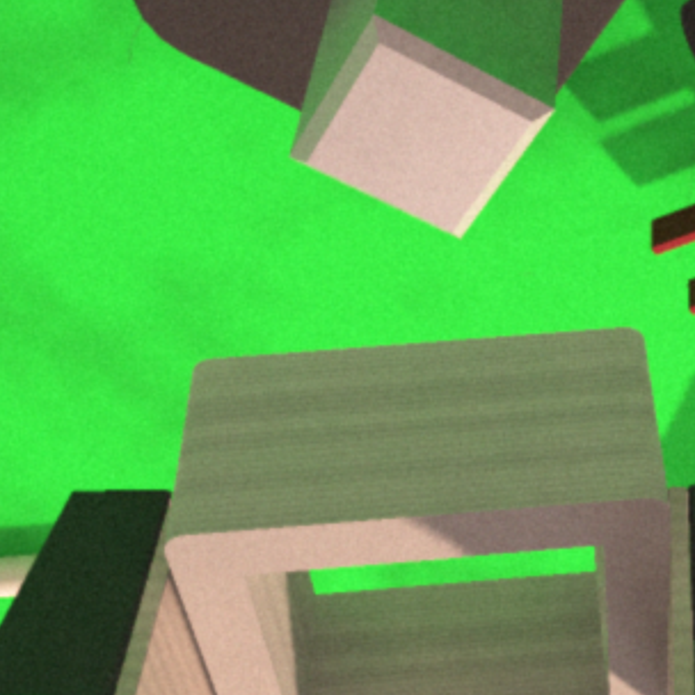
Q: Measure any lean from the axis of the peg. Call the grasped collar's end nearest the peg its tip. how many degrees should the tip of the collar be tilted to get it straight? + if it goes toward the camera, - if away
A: +2°
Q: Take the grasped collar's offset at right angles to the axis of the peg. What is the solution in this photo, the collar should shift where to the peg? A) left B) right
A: A
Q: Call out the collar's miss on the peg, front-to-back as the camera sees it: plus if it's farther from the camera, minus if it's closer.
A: +9 mm
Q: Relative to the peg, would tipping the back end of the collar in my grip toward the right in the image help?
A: No
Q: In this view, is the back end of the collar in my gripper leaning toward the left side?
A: No
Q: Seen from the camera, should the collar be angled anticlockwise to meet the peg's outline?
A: No
